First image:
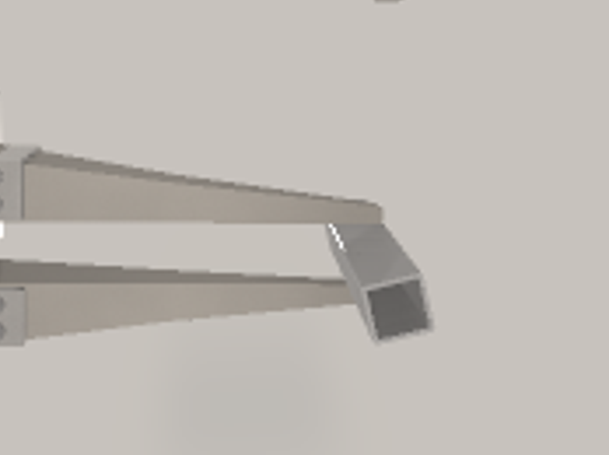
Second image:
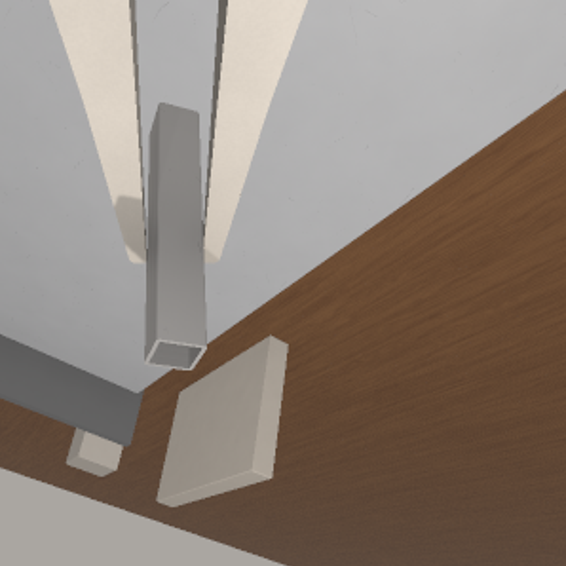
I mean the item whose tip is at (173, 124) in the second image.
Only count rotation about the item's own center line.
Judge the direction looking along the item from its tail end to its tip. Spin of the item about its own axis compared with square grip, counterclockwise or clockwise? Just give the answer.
clockwise

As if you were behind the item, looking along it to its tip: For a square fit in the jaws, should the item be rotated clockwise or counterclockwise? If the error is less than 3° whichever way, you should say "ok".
counterclockwise

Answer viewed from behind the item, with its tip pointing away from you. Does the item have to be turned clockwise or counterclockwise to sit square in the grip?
counterclockwise

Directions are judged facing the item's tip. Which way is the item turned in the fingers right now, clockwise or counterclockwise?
counterclockwise
